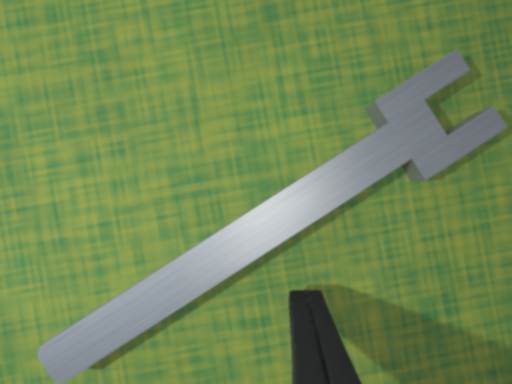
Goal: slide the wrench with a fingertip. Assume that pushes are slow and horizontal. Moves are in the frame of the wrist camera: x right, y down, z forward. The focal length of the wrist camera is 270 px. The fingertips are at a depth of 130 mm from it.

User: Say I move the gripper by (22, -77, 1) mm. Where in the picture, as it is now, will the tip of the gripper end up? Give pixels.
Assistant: (348, 134)

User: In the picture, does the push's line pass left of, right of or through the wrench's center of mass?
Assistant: Right of it

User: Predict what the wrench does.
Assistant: It slides, and turns counterclockwise by about 10° (seen from above).
